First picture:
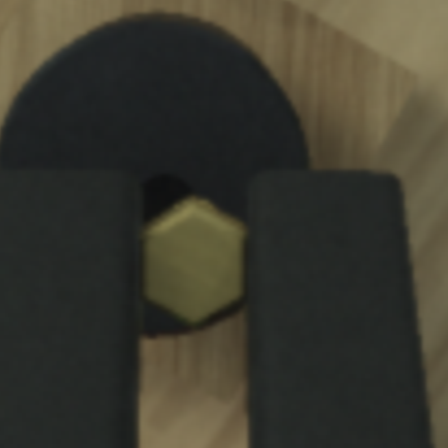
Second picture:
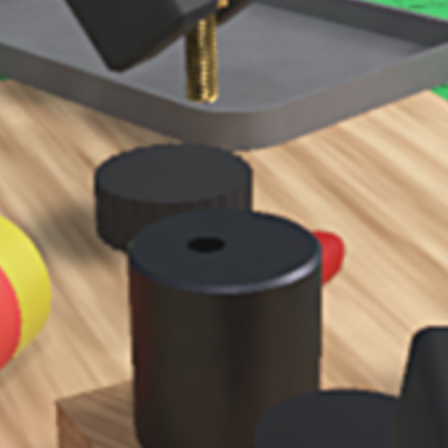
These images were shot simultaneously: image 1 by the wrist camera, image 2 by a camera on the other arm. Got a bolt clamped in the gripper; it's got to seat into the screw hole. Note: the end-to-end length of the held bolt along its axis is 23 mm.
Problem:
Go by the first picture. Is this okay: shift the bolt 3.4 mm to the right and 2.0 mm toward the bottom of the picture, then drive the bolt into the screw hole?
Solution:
Not yet. That move goes the wrong way. Shift the bolt 3.4 mm to the left and 2.0 mm toward the bottom of the picture. Then guide it straight in.
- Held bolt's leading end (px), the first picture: (194, 228)
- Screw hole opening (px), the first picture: (164, 206)
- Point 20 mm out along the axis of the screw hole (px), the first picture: (161, 232)
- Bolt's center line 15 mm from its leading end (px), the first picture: (193, 252)
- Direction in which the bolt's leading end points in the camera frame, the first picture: [-0.01, -0.03, 1.00]
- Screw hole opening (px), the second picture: (206, 244)
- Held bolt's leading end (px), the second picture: (201, 97)
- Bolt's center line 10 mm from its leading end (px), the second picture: (200, 44)
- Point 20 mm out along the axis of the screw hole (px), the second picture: (203, 146)
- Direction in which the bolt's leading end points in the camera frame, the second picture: [0.06, 0.92, 0.38]
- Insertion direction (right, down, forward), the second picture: [0.06, 0.92, 0.38]
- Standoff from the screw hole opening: 30.9 mm
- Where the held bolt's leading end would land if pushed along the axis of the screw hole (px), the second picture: (205, 253)
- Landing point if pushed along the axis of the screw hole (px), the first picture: (194, 189)
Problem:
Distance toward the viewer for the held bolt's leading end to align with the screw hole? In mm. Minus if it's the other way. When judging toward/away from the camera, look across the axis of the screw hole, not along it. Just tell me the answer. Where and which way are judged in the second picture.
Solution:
-3.9
